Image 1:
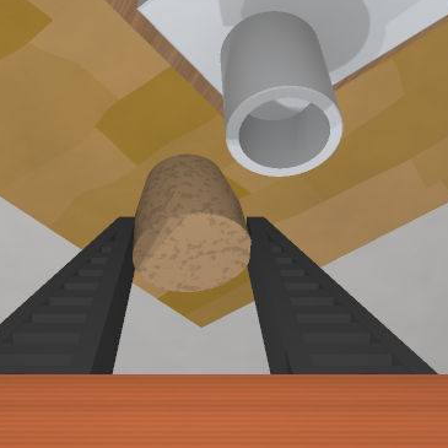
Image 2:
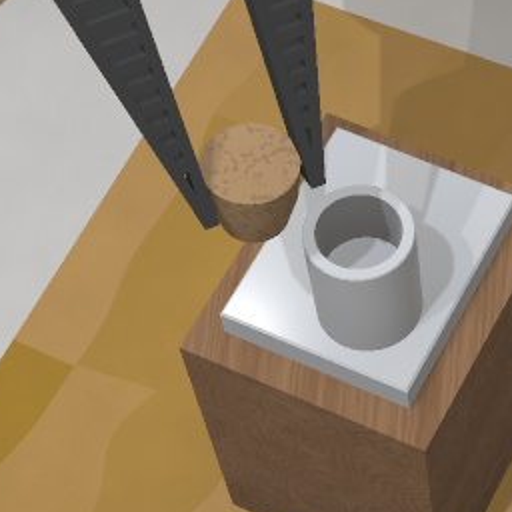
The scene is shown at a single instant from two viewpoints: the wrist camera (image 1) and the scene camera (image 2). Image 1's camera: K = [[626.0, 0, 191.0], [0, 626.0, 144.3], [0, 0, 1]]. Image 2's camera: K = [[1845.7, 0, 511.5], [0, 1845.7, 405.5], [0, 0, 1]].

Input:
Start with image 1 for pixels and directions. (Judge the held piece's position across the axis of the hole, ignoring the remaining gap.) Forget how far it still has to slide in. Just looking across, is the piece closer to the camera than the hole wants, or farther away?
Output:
closer
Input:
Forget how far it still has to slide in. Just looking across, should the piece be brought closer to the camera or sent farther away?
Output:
farther away
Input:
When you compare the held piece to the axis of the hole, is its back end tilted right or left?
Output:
Right
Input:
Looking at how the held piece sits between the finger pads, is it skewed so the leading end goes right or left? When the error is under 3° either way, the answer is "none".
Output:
Left
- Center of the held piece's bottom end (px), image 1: (184, 183)
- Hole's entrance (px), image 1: (284, 134)
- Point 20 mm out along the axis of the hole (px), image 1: (293, 185)
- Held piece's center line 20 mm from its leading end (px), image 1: (191, 245)
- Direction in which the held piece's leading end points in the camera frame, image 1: [-0.09, -0.64, 0.76]
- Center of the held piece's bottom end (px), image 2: (254, 213)
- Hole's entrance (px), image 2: (358, 231)
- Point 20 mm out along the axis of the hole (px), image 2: (352, 191)
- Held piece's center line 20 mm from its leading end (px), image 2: (250, 169)
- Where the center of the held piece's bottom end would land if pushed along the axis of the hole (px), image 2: (265, 258)
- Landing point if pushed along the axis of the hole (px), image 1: (185, 126)
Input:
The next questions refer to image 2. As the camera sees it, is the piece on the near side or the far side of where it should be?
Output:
the near side
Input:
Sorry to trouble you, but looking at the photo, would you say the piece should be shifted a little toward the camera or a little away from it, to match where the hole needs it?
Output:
away
